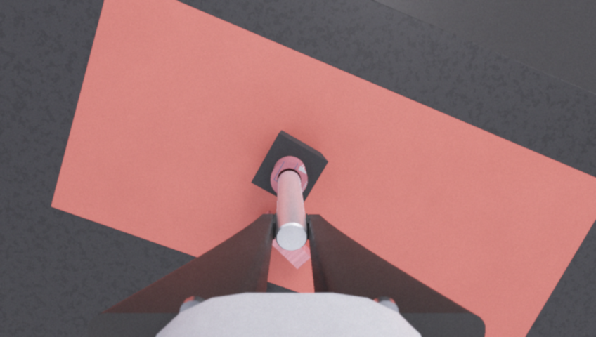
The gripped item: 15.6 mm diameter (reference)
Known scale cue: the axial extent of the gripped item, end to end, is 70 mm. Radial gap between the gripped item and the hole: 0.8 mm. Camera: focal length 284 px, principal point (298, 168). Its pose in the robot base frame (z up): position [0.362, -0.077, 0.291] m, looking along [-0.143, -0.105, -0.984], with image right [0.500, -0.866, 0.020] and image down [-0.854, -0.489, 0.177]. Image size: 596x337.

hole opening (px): (289, 180)
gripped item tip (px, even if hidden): (289, 180)
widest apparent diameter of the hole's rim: 24 px
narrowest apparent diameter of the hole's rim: 23 px
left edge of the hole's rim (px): (277, 180)
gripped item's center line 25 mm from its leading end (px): (289, 196)
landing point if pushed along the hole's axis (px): (289, 179)
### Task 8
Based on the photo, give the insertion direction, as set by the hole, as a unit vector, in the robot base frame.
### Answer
[0.00, 0.00, -1.00]
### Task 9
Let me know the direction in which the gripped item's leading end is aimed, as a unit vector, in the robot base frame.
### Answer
[0.14, 0.11, -0.98]
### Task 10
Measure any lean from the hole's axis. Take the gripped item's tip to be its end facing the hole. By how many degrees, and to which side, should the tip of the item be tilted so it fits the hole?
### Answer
1.5° to the right
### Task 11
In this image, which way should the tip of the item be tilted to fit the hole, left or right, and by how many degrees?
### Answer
Right, 1.5 degrees
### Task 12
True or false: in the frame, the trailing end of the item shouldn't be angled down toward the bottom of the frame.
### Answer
True
